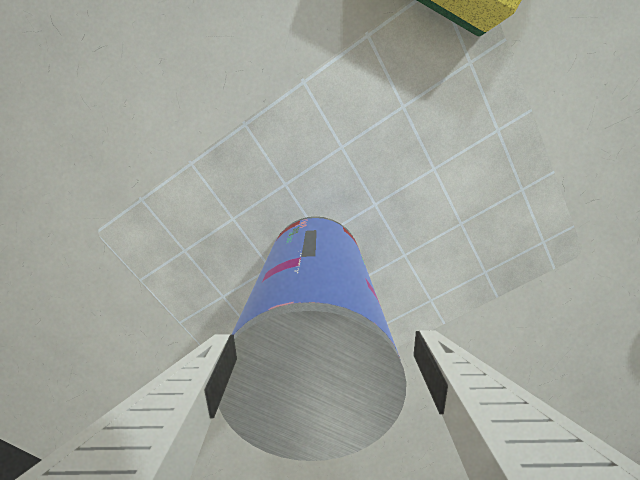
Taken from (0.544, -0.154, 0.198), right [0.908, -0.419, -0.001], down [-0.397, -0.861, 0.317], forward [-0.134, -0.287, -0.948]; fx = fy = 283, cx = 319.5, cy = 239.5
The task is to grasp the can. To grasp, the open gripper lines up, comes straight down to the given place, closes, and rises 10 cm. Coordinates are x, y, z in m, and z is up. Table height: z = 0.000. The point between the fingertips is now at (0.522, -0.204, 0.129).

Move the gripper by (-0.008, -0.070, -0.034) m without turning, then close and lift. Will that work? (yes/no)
no

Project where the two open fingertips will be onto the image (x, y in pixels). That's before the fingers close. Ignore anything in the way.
(315, 414) and (423, 412)
